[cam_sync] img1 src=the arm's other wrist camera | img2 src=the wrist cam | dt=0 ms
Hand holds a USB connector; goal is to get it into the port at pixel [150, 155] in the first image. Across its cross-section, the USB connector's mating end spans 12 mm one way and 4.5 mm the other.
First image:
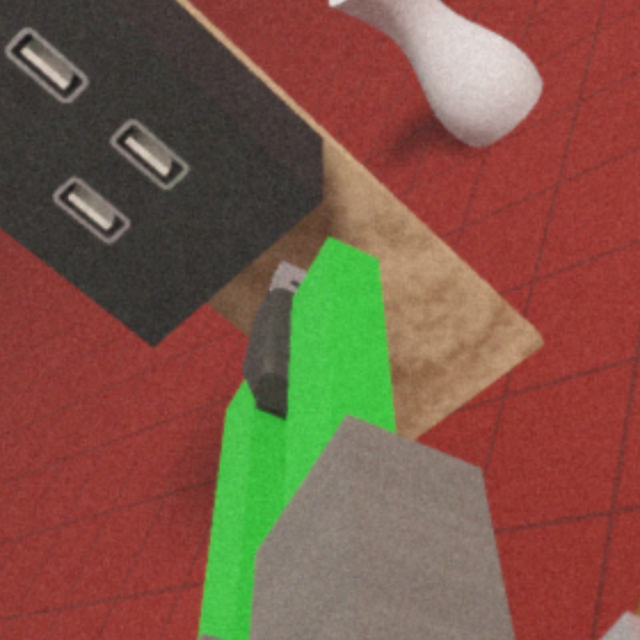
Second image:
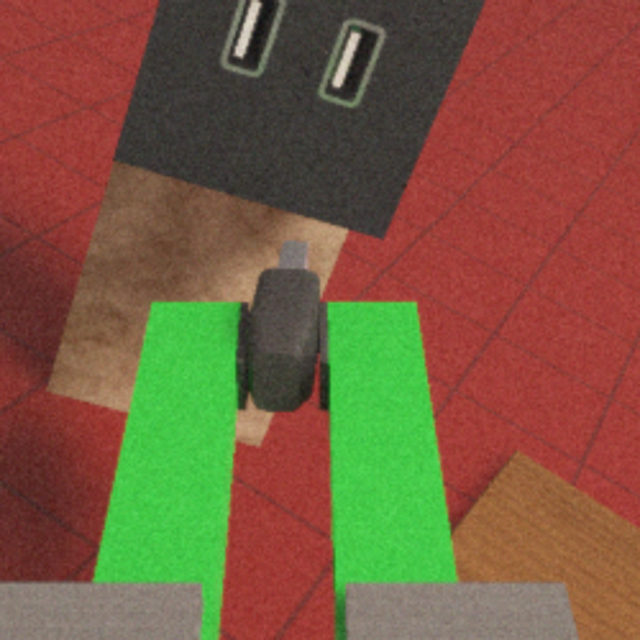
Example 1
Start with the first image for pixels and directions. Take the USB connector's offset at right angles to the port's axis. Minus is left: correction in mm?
-32.4 mm
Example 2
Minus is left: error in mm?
32.4 mm
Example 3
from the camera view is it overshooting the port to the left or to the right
to the right
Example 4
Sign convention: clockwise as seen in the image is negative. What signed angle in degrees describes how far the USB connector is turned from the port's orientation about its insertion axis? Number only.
19
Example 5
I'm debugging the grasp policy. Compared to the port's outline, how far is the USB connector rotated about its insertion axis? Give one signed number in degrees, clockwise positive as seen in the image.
-19°
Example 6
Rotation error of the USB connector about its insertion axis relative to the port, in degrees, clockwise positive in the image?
-19
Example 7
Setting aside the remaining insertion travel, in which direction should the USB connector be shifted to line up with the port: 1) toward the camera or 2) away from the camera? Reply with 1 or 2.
1
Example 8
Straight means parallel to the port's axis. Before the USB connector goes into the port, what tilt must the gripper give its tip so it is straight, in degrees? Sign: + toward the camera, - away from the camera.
-3°
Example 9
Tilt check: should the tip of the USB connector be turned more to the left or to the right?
left
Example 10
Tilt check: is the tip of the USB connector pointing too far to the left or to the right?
right
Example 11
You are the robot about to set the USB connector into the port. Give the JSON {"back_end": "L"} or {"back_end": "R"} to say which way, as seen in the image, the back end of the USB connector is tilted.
{"back_end": "L"}
